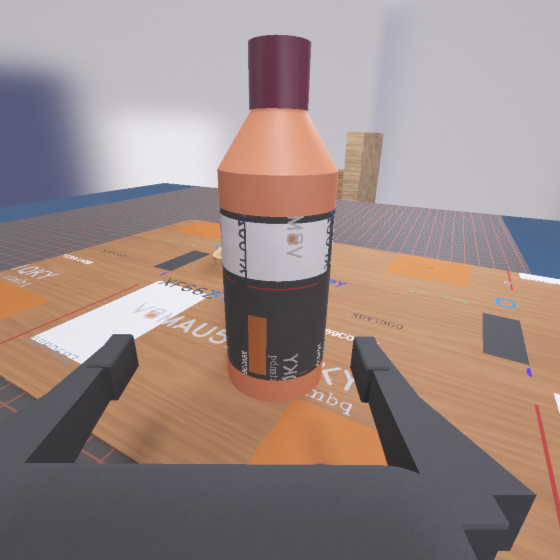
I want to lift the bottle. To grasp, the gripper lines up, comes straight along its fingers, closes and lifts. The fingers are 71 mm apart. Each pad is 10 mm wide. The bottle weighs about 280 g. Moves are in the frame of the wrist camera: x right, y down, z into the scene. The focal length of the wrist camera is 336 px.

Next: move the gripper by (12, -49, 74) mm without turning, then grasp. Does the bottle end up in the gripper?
Yes

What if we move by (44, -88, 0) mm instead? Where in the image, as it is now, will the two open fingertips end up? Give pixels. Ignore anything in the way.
(270, 82) and (484, 86)

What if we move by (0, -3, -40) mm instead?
(57, 374) and (390, 378)

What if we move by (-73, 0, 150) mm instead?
(124, 309) and (216, 310)

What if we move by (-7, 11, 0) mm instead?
(116, 384) and (330, 386)
